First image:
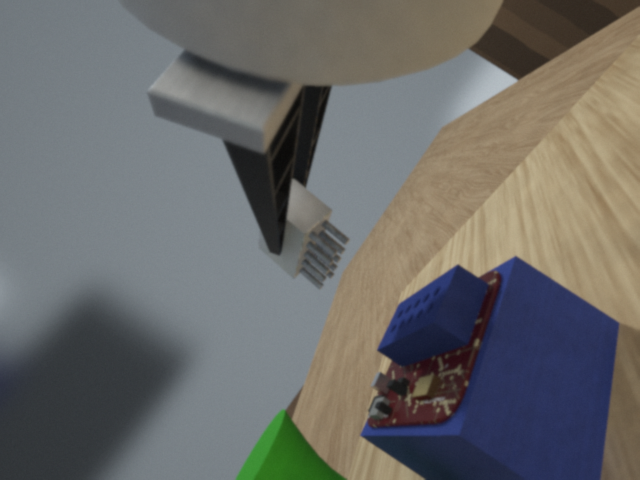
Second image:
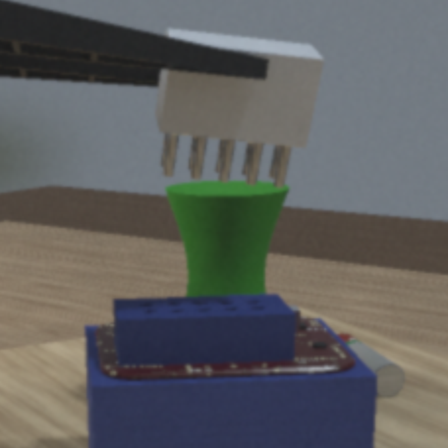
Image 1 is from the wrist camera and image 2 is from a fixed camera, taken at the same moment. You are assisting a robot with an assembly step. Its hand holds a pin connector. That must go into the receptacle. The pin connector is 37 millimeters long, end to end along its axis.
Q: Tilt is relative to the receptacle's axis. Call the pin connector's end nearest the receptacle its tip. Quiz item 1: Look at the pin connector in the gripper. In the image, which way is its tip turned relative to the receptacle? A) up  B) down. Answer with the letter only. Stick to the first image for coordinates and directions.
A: B
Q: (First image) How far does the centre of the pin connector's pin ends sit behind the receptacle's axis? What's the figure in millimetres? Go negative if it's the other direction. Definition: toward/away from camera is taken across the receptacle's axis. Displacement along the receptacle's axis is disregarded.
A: 5.1
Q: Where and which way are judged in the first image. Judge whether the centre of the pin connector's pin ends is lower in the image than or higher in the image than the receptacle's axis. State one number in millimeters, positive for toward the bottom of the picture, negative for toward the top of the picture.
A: 2.6
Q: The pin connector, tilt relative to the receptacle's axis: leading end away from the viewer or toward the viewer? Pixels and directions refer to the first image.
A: Toward
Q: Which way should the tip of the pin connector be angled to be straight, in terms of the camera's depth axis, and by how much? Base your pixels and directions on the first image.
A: Away from the camera, 12°
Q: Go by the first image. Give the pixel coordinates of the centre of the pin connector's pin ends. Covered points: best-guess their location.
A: [333, 266]
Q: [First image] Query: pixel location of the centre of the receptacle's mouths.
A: [413, 311]
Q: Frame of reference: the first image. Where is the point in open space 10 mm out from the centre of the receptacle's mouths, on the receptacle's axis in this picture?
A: [393, 298]
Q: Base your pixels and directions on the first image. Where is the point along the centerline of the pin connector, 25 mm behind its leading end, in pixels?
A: [292, 230]
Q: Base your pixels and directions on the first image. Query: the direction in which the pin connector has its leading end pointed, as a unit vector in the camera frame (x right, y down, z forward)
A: [0.74, 0.63, -0.24]
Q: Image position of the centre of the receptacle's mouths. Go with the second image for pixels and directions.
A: [201, 306]
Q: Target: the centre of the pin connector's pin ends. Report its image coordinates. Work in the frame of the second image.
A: [221, 176]
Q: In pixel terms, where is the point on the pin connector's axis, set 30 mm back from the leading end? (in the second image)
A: [239, 70]
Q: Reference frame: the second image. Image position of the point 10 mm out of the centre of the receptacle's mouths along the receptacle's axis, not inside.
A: [201, 273]
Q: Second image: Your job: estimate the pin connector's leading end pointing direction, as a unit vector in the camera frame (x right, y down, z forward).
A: [-0.12, 0.87, 0.49]
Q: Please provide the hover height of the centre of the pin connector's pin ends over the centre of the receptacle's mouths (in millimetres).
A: 38.1 mm
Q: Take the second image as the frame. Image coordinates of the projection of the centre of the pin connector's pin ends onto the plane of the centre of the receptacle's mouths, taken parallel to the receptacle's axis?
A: [220, 305]
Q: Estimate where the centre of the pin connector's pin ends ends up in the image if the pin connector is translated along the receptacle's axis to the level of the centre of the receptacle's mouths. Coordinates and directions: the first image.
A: [407, 314]
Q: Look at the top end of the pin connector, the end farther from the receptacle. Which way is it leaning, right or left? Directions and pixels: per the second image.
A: Right
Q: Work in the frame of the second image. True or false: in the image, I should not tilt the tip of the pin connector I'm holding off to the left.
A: True
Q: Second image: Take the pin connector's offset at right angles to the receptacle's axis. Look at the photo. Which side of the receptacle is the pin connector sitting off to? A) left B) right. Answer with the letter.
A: B
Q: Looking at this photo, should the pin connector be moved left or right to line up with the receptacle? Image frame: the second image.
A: It should be moved left.
